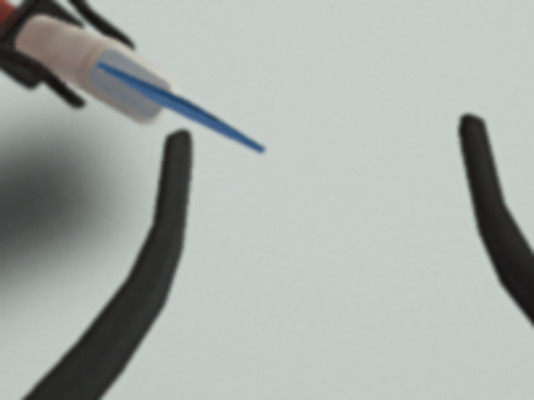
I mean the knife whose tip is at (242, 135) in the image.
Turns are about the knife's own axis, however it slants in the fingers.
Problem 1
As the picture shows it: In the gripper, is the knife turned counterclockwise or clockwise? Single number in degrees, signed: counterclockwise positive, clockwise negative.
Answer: 9.9

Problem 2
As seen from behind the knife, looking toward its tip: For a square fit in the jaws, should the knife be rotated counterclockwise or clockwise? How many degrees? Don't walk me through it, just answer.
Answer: 9.9 degrees counterclockwise

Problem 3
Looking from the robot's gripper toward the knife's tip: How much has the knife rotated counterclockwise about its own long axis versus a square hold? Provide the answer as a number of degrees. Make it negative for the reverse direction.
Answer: -9.9

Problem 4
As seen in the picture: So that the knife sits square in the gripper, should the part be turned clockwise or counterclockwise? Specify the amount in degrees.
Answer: 9.9 degrees clockwise
